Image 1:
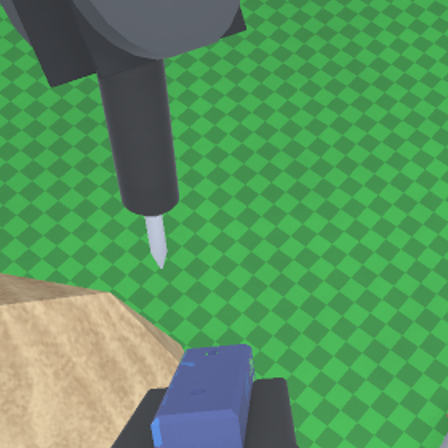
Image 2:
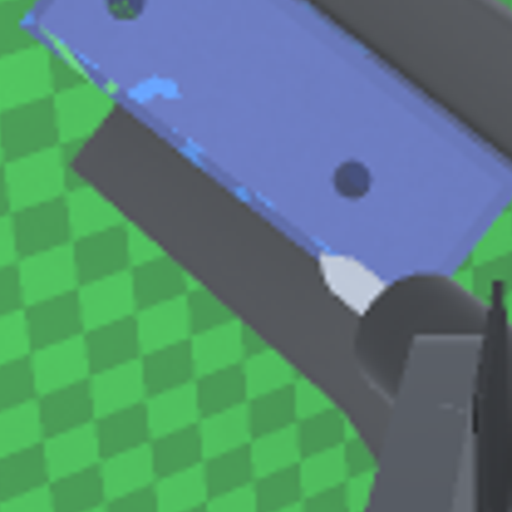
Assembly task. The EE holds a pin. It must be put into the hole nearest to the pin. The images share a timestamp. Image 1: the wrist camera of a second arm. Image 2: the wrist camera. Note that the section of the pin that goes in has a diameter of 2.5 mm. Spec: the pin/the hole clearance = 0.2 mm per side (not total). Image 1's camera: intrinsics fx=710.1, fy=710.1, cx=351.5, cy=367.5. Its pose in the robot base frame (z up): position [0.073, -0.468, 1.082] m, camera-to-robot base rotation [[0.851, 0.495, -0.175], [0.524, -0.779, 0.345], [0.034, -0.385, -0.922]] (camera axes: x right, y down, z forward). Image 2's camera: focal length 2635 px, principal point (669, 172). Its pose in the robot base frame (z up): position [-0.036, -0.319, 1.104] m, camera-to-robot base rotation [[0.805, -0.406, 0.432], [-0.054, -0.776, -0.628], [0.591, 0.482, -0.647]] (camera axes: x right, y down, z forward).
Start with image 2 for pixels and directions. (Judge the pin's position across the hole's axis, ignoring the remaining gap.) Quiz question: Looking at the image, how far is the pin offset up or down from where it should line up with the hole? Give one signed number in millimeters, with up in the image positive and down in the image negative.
-3 mm
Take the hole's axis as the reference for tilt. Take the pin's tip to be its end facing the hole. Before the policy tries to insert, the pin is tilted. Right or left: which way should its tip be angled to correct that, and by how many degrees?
Right, 30 degrees
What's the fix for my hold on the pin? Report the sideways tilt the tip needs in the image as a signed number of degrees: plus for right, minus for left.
30°
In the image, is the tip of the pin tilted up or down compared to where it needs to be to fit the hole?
up
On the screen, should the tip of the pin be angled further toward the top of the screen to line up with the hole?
No
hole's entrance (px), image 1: (197, 391)
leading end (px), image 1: (161, 268)
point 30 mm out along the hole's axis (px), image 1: (171, 222)
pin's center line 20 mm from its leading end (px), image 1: (145, 167)
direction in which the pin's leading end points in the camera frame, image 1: [-0.10, 0.60, 0.80]
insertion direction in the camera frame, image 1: [0.07, 0.93, 0.35]
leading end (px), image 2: (321, 256)
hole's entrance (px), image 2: (352, 179)
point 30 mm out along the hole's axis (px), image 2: (295, 214)
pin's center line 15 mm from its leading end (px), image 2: (418, 337)
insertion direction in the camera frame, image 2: [0.00, -0.07, 1.00]
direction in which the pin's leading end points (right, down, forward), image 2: [-0.50, -0.30, 0.81]
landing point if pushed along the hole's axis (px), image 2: (362, 225)
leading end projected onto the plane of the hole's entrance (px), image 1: (182, 398)
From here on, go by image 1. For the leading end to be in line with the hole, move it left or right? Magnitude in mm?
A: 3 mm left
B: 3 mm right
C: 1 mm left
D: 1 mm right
B
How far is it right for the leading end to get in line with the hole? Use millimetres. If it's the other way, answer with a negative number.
3
